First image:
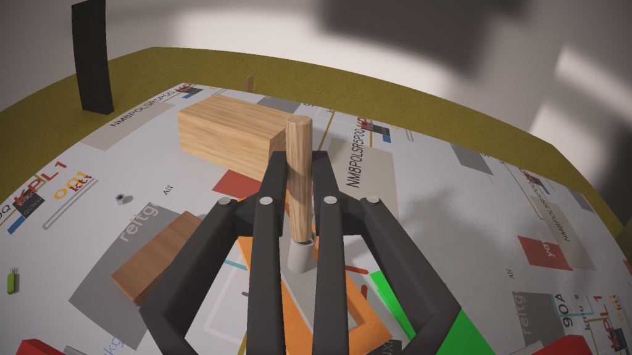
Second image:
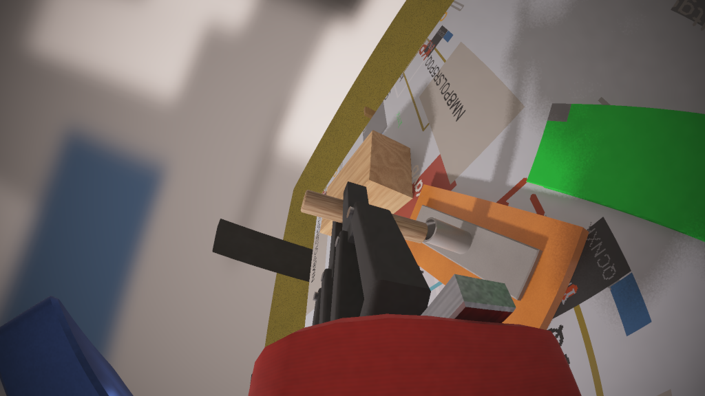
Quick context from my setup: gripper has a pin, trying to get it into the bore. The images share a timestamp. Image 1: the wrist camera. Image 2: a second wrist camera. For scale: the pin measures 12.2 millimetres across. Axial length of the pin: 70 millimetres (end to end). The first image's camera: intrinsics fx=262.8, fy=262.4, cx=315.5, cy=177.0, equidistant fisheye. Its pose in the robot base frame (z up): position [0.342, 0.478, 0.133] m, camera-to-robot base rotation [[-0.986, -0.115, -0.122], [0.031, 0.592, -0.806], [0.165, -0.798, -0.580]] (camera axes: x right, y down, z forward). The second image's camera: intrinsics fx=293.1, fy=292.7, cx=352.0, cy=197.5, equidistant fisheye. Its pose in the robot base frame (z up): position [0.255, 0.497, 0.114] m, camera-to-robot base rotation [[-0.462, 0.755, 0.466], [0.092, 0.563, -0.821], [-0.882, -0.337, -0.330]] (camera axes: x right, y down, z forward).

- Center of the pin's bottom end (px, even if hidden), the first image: (301, 235)
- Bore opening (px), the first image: (304, 236)
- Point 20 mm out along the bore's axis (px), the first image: (309, 213)
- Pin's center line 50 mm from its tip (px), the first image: (299, 158)
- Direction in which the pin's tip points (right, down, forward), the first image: [-0.01, 0.86, 0.52]
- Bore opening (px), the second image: (428, 229)
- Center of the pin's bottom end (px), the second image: (423, 233)
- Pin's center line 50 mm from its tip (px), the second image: (339, 210)
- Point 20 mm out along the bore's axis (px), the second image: (400, 219)
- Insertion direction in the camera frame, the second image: [0.88, 0.34, 0.33]
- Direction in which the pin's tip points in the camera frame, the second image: [0.95, 0.27, 0.18]
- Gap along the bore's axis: 3 mm
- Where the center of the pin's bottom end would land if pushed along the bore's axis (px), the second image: (427, 234)
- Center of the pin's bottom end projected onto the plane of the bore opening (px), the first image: (300, 239)
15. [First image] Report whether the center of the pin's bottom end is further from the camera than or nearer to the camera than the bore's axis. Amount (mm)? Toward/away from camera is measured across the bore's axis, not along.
Nearer, 3 mm
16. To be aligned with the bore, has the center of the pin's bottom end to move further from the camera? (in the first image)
Yes
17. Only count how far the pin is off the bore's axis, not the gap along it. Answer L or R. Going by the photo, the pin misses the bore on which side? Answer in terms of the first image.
L
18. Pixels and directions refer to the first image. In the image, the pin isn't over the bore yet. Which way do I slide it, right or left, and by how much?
Right, 2 mm
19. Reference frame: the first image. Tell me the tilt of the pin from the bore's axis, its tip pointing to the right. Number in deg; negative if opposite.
9
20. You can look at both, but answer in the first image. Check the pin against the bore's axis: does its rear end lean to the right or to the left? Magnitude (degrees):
Left, 9°
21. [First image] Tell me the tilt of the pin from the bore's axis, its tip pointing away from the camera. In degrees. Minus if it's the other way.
-4
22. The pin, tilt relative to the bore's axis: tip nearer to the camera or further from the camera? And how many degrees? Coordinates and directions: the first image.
Nearer, 4°
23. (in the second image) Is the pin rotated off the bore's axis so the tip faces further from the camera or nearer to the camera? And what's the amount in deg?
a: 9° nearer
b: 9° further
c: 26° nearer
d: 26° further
a
